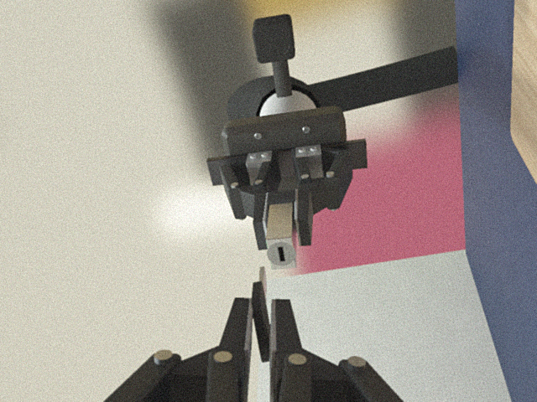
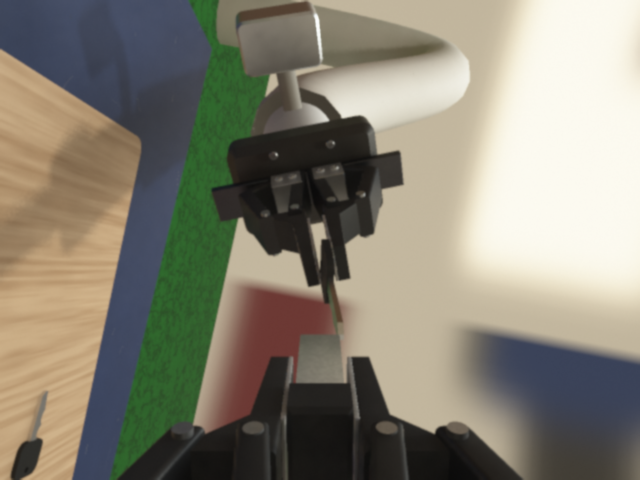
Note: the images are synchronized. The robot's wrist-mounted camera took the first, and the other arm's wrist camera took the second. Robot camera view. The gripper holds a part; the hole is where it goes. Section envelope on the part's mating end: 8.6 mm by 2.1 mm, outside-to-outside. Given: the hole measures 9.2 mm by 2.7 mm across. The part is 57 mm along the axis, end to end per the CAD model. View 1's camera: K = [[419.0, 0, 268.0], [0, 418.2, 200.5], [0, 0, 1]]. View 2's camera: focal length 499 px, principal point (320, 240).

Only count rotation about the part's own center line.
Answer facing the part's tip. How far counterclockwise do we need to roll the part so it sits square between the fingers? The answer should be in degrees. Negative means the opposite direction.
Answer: 11
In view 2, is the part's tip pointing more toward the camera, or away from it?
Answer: Toward
